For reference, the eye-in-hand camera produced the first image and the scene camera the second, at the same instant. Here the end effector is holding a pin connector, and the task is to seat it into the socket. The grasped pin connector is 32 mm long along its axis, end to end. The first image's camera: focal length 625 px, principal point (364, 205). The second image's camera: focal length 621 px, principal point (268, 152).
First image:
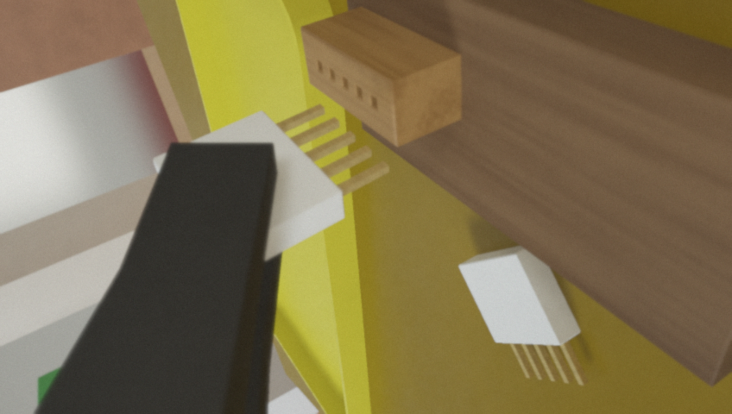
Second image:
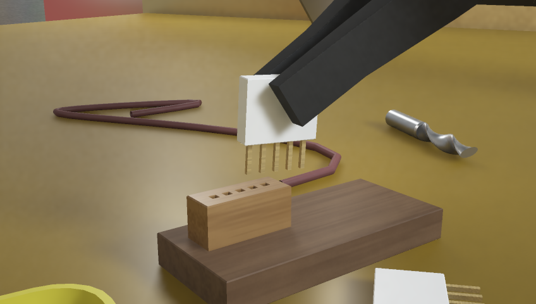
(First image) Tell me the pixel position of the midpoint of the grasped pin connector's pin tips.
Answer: (352, 136)

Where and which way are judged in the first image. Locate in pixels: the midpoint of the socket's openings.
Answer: (344, 83)

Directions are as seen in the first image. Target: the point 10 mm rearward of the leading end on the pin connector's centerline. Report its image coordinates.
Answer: (305, 159)

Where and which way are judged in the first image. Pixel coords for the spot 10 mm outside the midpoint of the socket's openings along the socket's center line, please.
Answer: (298, 100)

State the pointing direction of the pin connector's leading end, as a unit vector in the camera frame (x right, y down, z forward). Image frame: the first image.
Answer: [0.82, -0.44, 0.37]

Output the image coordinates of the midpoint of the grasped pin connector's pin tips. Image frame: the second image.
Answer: (275, 170)

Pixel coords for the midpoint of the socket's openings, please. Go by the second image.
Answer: (240, 190)

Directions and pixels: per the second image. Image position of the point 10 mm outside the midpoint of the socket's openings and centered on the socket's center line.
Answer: (239, 161)

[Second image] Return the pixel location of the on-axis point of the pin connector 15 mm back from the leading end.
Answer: (277, 127)

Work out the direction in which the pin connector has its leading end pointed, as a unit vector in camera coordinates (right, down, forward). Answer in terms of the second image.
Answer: [-0.05, 0.95, 0.29]

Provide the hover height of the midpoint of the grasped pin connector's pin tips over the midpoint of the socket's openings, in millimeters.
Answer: 6 mm

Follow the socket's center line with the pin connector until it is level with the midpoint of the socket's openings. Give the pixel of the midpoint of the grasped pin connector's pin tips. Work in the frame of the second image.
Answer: (275, 186)

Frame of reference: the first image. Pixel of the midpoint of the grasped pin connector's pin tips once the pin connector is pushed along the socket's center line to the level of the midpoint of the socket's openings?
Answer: (379, 125)

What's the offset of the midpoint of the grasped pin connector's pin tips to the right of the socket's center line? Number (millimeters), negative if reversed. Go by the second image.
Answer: 12

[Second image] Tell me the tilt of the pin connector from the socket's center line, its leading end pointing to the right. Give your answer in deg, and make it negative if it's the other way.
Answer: -3.0

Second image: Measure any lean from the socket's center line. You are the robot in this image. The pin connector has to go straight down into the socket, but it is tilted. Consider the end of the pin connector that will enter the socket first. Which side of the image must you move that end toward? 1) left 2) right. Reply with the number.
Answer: 2

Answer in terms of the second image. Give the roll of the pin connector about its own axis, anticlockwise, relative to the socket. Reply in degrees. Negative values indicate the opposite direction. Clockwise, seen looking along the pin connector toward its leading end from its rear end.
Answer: -8.9

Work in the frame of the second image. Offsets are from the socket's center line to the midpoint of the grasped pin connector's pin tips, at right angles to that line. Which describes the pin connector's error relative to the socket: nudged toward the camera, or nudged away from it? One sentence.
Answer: It's nudged away from the camera.

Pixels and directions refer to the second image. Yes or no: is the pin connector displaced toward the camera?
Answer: No

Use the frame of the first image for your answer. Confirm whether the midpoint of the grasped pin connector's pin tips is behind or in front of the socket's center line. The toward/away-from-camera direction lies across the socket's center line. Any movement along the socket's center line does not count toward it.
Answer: In front

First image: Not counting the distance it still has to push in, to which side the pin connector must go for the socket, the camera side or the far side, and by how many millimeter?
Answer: To the far side, 8 mm.
